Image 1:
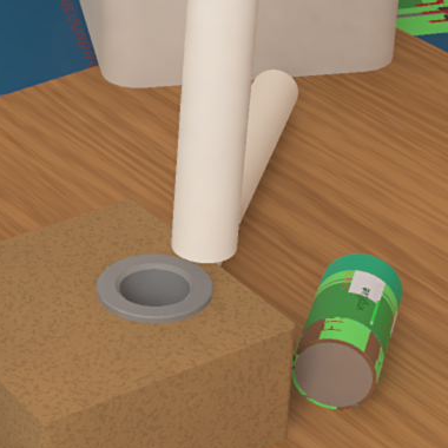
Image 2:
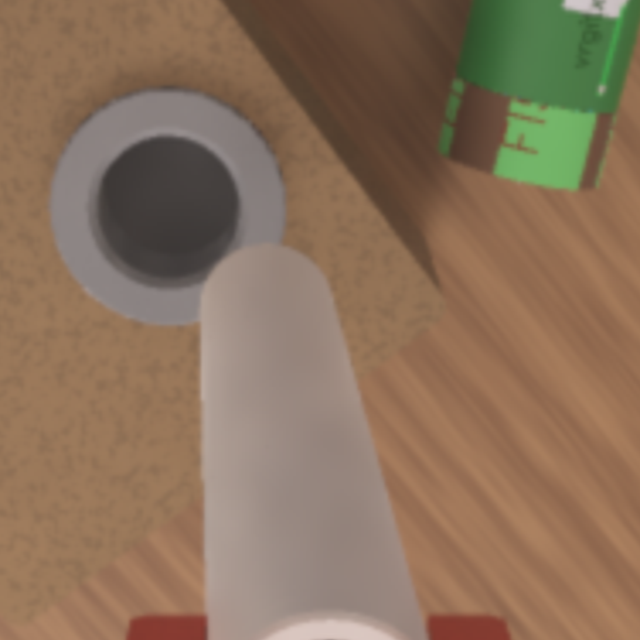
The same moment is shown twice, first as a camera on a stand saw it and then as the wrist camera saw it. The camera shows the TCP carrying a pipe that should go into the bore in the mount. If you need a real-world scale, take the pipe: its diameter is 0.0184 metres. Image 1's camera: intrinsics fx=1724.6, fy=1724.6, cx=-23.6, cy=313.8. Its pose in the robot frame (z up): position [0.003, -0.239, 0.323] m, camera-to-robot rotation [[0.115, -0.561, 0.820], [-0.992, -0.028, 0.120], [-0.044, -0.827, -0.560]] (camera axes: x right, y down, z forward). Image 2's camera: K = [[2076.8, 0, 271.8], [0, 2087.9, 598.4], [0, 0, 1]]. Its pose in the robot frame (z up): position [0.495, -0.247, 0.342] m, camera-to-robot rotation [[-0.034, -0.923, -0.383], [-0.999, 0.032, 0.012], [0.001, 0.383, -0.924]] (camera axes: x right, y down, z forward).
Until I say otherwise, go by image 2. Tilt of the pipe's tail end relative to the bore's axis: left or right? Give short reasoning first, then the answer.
Tip at (266, 310)
50 mm back along its center line: (281, 412)
If it were straight, that would be at (266, 421)
The difference has a component of 15.7 px right
At about 8.66 px/mm, that's 15.7 / 8.66 = 1.8 mm
Its tail end leans asin(1.8 / 50) = 2° that way, so its tip points left
Final answer: right
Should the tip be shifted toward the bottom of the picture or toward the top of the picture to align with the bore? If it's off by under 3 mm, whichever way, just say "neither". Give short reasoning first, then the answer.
Tip at (266, 310), bore at (168, 209)
Gap along the axis ≈ 20.0 mm
Pushed straight in, it lands at (266, 275)
Its miss has a component of 65.3 px toward the bottom of the picture
Scale that way ≈ 6.82 px/mm
Offset = 65.3 / 6.82 = 9.6 mm
Final answer: up
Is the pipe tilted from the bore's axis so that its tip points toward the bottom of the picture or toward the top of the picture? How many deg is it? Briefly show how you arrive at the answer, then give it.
Tip at (266, 310)
50 mm back along its center line: (281, 412)
If it were straight, that would be at (266, 421)
The difference has a component of 8.3 px toward the top of the picture
At about 8.33 px/mm, that's 8.3 / 8.33 = 1.0 mm
Its tail end leans asin(1.0 / 50) = 1° that way, so its tip points toward the bottom of the picture
Final answer: down, 1 degree
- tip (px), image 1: (203, 246)
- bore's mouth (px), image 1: (154, 284)
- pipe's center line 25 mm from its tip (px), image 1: (210, 168)
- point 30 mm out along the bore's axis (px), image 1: (156, 196)
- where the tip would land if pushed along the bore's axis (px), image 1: (201, 304)
